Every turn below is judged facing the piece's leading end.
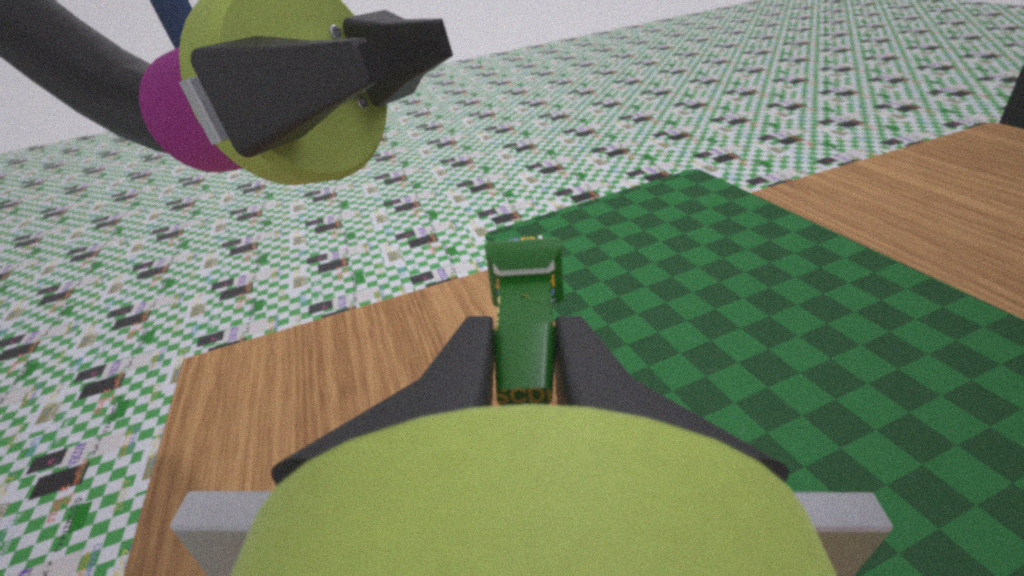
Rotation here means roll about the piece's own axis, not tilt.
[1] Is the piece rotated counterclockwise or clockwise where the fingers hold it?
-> Clockwise

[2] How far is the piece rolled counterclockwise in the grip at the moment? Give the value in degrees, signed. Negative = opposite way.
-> -4.9
